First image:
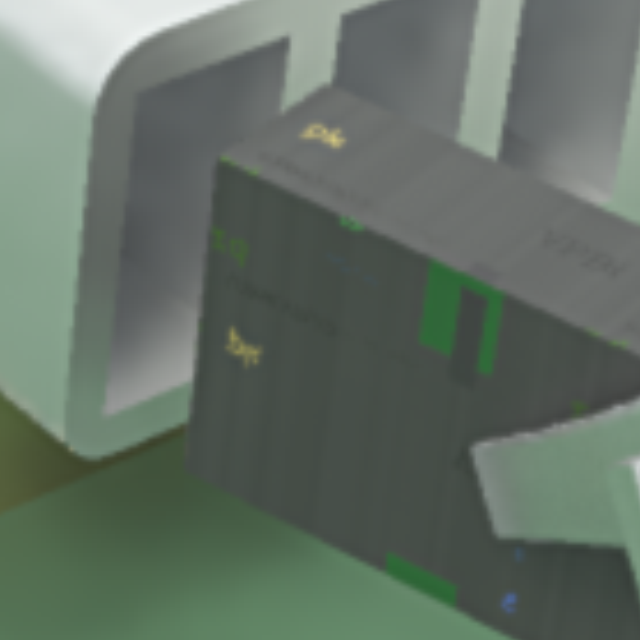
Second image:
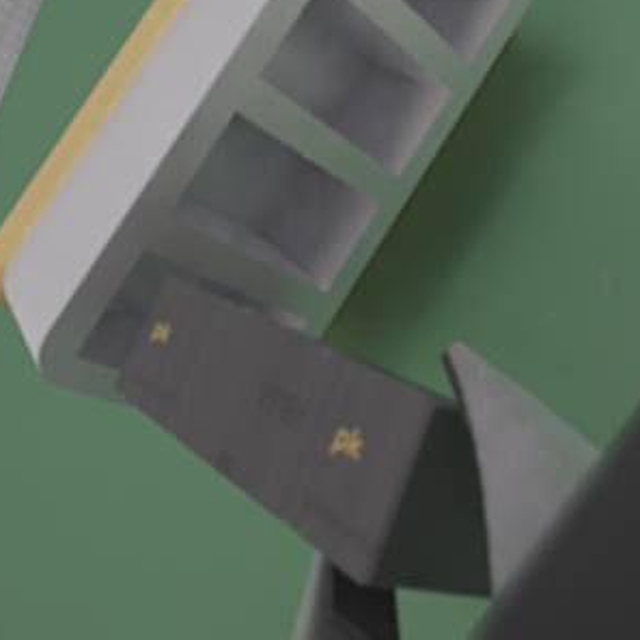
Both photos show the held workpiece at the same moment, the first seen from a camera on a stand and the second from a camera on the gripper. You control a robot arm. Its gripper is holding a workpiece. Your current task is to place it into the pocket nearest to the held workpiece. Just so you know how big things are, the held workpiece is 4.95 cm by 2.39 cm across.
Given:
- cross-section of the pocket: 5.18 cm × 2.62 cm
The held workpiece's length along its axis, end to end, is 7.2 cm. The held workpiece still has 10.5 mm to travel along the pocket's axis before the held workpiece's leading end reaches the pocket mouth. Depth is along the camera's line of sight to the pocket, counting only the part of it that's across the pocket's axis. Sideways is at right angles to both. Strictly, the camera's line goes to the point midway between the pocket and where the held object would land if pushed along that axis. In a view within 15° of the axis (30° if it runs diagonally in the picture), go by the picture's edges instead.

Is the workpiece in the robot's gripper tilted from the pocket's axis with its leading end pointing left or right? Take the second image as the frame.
Left
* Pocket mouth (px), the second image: x=202, y=337
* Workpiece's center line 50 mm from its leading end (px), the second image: x=390, y=453
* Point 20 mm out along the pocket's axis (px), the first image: x=296, y=303
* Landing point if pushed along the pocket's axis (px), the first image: x=198, y=237
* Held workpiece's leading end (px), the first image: x=250, y=276
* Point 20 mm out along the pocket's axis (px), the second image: x=241, y=386

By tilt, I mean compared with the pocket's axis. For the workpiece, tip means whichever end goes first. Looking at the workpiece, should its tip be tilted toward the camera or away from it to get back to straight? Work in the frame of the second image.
toward
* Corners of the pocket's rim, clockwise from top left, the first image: x=136, y=92, x=291, y=33, x=251, y=354, x=103, y=417
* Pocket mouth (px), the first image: x=196, y=228
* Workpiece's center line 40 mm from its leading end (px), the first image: x=508, y=401
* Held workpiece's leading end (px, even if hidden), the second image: x=229, y=361
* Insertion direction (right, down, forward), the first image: [-0.62, -0.49, 0.62]

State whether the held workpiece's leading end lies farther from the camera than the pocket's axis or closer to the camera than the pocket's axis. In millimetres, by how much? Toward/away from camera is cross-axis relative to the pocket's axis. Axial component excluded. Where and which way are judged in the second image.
Farther, 1 mm

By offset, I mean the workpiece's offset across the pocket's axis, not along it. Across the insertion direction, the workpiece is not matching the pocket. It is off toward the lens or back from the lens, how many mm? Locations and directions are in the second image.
Back from the lens, 1 mm.
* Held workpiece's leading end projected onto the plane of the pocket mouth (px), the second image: x=209, y=337
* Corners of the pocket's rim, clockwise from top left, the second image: x=144, y=249, x=307, y=321, x=251, y=410, x=74, y=356
